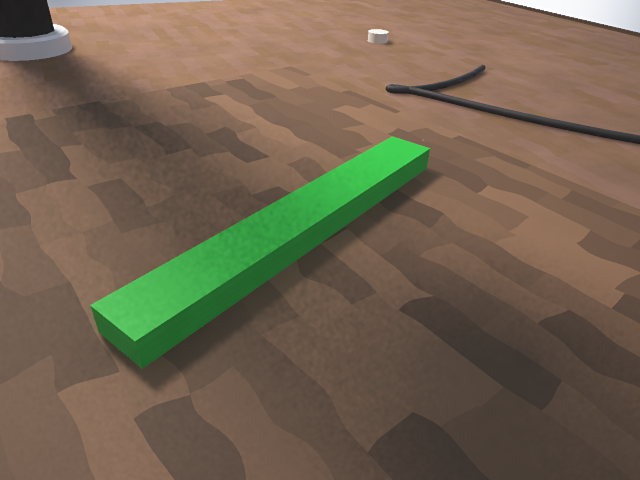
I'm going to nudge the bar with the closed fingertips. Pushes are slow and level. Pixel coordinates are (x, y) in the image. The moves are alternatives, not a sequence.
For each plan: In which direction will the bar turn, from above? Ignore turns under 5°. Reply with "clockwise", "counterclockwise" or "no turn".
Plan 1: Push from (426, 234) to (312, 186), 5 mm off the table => counterclockwise
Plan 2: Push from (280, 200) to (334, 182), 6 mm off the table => no turn
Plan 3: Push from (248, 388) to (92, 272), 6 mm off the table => clockwise
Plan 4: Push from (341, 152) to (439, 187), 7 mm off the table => clockwise
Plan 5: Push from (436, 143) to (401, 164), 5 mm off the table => no turn
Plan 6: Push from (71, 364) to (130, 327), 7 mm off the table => no turn
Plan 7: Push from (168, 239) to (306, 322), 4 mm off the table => counterclockwise
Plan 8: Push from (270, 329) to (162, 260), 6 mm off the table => clockwise
